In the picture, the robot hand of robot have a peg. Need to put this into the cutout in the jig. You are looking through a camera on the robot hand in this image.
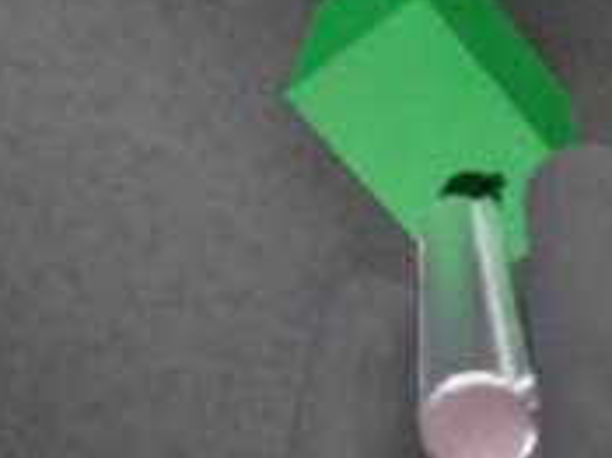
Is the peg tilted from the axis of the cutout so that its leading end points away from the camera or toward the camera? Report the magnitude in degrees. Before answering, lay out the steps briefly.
If it were straight, the peg would be seen about 29° from end-on
It's seen about 15° from end-on
Its back end leans 29 - 15 = 14° toward the camera, so its leading end points away from the camera
=> away, 14°
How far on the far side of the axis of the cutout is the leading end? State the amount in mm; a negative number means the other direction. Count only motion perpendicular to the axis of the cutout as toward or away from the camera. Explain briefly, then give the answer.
Leading end at (455, 228), cutout at (470, 198)
Gap along the axis ≈ 21.1 mm
Pushed straight in, it lands at (455, 142)
Its miss has a component of 57.0 px toward the camera
Scale that way ≈ 7.43 px/mm
Offset = 57.0 / 7.43 = 7.7 mm
=> -7.7
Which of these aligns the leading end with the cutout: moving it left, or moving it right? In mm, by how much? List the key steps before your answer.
Leading end at (455, 228), cutout at (470, 198)
Gap along the axis ≈ 21.1 mm
Pushed straight in, it lands at (455, 142)
Its miss has a component of 14.4 px left
Scale that way ≈ 8.28 px/mm
Offset = 14.4 / 8.28 = 1.7 mm
=> right, 1.7 mm
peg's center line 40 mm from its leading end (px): (472, 380)
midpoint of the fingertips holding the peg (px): (482, 266)
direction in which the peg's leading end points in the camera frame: [-0.06, -0.16, 0.99]
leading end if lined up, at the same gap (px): (473, 291)
